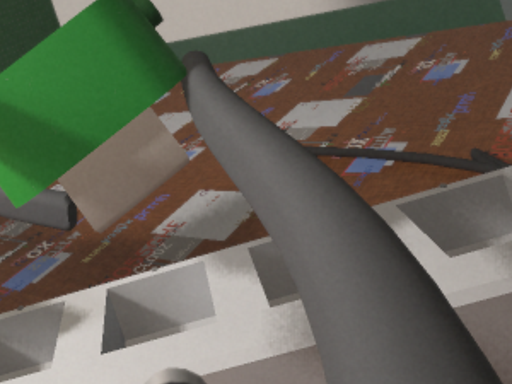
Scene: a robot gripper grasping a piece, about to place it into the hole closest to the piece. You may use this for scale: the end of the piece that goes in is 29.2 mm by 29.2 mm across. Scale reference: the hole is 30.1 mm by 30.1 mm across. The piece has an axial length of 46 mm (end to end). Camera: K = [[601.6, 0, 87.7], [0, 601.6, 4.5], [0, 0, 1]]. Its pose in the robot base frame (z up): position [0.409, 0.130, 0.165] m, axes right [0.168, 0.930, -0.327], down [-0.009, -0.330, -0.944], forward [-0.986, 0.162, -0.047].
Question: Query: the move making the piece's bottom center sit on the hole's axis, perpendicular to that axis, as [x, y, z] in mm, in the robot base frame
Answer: [-0.9, -6.6, 0.0]
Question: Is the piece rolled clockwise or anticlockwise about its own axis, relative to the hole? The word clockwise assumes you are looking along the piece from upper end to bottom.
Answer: Anticlockwise
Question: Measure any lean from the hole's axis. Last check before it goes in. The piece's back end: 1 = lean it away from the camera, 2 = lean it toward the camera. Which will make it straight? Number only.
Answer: 2
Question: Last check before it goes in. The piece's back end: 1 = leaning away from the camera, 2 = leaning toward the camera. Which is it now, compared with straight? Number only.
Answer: 1
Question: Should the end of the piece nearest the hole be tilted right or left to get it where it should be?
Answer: left
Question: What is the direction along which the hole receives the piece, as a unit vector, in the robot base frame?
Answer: [0.00, 0.00, -1.00]
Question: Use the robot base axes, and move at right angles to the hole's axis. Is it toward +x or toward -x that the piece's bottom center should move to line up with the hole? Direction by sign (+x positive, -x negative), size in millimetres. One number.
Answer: -1
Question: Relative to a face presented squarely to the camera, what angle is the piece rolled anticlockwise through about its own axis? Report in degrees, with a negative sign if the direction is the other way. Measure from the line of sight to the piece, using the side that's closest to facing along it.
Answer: -3
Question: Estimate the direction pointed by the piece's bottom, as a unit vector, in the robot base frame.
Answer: [0.21, 0.29, -0.93]
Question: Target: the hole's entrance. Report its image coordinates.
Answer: (156, 303)
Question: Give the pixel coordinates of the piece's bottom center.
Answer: (142, 187)
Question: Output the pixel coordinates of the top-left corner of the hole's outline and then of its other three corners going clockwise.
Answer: (106, 288), (203, 260), (217, 322), (100, 354)
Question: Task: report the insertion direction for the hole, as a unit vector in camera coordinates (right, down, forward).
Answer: [0.33, 0.94, 0.05]
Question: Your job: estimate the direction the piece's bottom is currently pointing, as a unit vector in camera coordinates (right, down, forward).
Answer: [0.61, 0.78, -0.12]
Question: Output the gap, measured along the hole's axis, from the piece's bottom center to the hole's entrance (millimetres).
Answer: 31 mm
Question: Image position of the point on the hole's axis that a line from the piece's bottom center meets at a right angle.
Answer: (118, 196)
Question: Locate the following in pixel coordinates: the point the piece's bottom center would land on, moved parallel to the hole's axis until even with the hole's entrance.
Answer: (179, 295)
